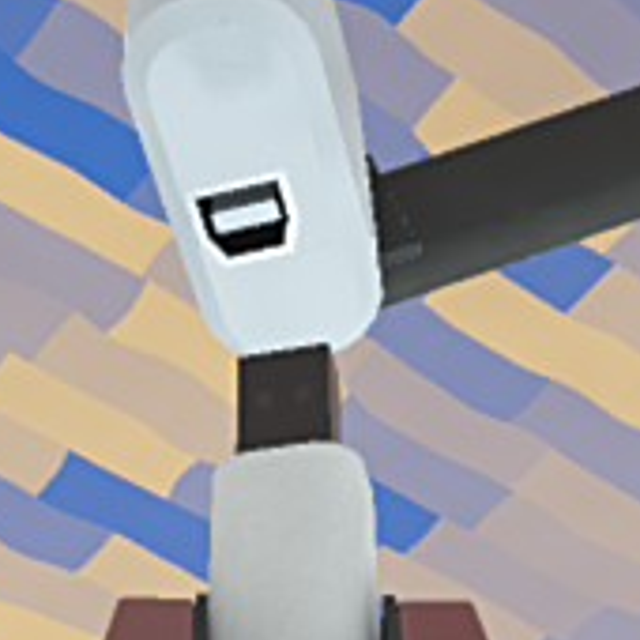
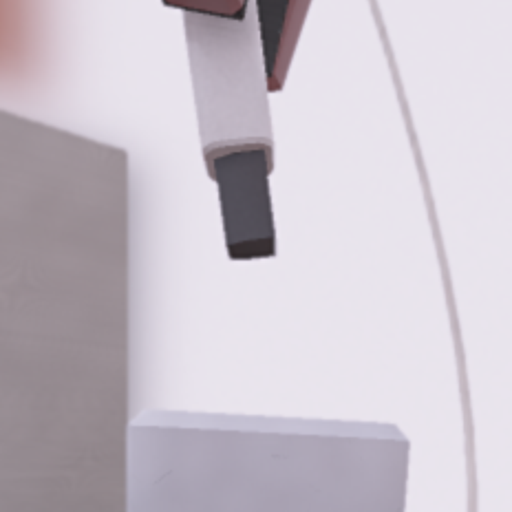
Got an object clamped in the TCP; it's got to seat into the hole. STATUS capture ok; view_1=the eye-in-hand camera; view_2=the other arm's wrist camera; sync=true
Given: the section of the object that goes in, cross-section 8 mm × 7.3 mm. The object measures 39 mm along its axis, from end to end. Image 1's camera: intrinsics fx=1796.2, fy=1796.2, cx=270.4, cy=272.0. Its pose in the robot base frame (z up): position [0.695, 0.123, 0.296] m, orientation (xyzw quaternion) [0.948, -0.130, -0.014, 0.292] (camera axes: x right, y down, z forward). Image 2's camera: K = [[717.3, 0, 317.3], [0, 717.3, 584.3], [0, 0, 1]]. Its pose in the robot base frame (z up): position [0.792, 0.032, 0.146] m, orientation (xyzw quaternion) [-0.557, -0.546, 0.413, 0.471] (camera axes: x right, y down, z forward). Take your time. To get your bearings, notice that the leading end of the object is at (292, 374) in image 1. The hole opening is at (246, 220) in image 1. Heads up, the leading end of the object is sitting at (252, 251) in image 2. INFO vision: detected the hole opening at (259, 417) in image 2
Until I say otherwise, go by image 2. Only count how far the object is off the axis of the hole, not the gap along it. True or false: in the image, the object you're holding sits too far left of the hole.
True

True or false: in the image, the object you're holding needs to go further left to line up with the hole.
False

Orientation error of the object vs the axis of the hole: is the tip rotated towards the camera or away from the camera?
Towards

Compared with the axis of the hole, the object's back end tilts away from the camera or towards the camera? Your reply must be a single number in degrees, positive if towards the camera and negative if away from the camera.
-4.4

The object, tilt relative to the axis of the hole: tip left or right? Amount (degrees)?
10.2° right

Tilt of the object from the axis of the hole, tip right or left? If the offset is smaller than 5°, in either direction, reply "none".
Right

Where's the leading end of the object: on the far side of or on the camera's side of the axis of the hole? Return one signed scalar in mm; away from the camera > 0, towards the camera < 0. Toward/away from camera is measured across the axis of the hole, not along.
-3.5

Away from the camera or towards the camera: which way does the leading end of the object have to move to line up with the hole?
Away
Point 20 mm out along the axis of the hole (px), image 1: (248, 342)
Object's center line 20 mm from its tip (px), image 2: (232, 105)
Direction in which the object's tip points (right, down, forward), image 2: [0.13, 0.98, 0.13]
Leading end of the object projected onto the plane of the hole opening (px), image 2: (246, 415)
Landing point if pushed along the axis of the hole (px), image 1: (285, 228)

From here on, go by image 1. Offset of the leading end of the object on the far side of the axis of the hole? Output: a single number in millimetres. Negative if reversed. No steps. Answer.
1.1
